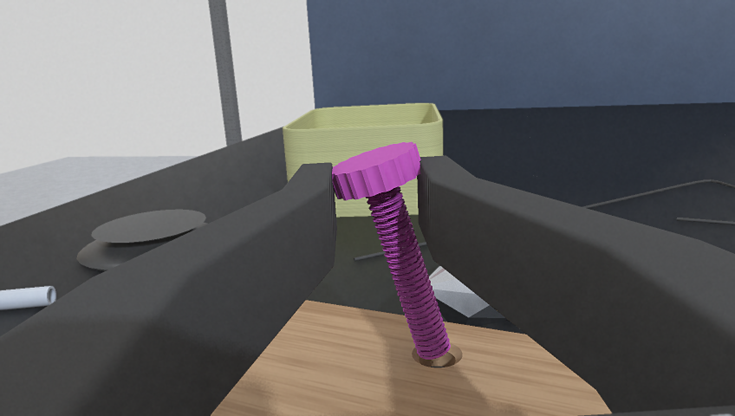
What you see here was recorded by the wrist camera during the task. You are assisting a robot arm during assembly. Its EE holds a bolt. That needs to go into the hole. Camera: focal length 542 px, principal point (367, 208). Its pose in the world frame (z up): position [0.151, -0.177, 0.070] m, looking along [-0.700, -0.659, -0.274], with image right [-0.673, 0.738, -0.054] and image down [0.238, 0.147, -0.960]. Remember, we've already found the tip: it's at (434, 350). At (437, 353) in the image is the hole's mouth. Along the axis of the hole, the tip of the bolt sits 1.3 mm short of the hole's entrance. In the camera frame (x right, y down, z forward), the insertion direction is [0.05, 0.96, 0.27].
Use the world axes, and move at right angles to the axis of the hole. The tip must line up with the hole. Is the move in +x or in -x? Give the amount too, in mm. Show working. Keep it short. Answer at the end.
Move right ≈ 0.7 mm, along [-0.59, 0.81, 0.00]
Move away from the camera ≈ 0.2 mm, along [-0.81, -0.59, 0.00]
x: 0.7 × -0.59 + 0.2 × -0.81 = -0.6 mm
Answer: -x, 0.6 mm
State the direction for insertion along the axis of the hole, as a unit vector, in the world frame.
[0.00, 0.00, -1.00]
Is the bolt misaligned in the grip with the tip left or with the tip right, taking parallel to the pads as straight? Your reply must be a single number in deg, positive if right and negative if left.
15
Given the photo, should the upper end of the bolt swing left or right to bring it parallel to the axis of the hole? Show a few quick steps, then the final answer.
Tip at (434, 350)
50 mm back along its center line: (381, 188)
If it were straight, that would be at (430, 180)
The difference has a component of 49.1 px left
At about 3.82 px/mm, that's 49.1 / 3.82 = 12.9 mm
Its upper end leans asin(12.9 / 50) = 15° that way, so its tip points right
Answer: right
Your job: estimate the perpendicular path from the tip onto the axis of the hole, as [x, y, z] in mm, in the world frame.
[-0.6, 0.5, 0.0]
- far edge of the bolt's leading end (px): (434, 341)
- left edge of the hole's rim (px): (418, 353)
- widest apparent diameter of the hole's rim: 37 px
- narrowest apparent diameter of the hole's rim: 20 px
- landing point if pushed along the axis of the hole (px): (434, 354)
